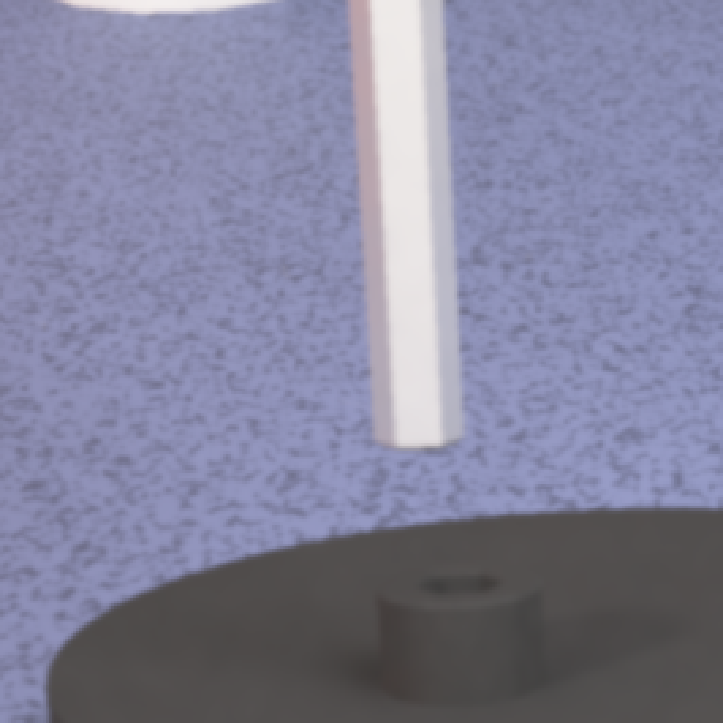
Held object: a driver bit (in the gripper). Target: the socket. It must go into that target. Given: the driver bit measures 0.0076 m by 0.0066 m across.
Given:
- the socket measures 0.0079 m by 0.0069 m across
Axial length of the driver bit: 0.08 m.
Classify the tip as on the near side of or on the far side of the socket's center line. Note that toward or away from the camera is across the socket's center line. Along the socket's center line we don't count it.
near side
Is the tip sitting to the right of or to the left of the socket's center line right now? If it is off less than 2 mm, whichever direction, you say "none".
left
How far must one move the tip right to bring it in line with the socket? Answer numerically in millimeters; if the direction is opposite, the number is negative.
3
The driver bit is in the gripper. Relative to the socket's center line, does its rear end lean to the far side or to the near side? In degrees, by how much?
0.0°
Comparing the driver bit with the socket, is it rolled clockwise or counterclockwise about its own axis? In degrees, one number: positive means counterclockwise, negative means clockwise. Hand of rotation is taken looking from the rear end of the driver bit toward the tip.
-2.6
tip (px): [419, 444]
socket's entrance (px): [459, 582]
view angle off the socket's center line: 75.4°
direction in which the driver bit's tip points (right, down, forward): [0.02, 0.96, 0.28]
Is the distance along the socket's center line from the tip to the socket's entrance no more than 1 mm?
no
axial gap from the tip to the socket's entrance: 13 mm
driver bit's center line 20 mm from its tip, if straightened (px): [406, 208]
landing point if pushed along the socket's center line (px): [427, 589]
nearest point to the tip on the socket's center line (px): [452, 438]
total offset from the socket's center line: 3 mm
